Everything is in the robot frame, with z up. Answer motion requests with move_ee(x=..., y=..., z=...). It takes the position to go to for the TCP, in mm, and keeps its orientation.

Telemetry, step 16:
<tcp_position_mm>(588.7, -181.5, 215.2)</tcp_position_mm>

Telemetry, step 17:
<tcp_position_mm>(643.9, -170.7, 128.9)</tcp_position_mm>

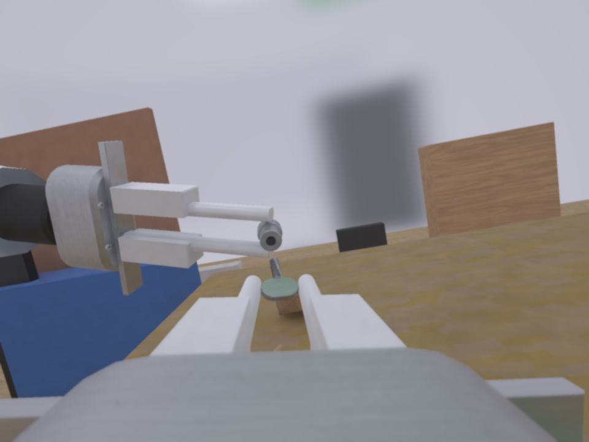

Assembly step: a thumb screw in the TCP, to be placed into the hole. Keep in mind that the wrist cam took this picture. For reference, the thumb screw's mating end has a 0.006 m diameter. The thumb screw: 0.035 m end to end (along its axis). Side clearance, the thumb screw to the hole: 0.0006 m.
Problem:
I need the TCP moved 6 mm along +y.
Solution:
move_ee(x=643.9, y=-164.7, z=128.9)

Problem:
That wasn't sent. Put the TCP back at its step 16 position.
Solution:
move_ee(x=588.7, y=-181.5, z=215.2)
